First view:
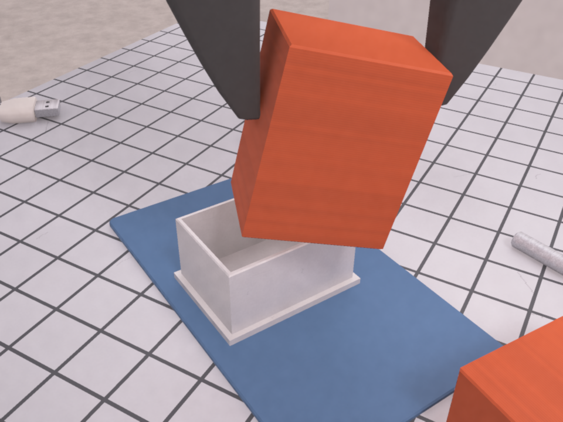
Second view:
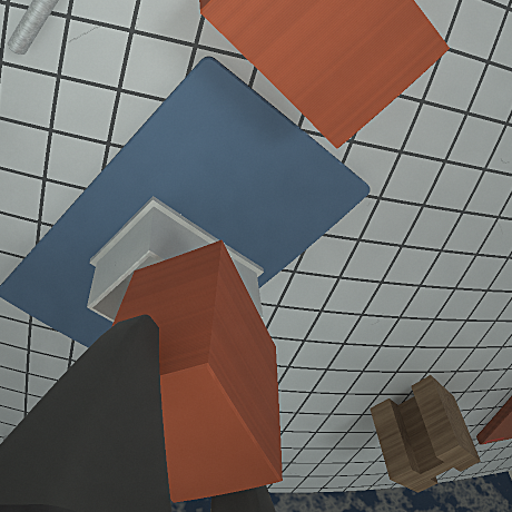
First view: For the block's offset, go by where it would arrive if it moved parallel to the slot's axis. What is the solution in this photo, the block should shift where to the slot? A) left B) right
A
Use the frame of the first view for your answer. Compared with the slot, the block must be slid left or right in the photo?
Left
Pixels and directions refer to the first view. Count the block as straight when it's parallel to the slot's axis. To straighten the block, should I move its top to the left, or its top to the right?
Top to the left
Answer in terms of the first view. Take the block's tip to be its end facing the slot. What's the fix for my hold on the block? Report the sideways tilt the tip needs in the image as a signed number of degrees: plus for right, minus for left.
13°
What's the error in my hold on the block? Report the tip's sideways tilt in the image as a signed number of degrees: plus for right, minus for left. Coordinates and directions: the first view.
-13°
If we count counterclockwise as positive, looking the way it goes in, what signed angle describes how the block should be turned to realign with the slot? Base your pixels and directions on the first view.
24°
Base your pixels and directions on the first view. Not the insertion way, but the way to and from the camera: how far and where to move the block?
14 mm farther from the camera
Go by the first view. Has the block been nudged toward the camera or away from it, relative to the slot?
Toward it
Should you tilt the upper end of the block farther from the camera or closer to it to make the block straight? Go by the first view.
closer
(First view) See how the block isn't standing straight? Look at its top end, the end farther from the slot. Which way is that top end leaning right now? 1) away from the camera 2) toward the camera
1
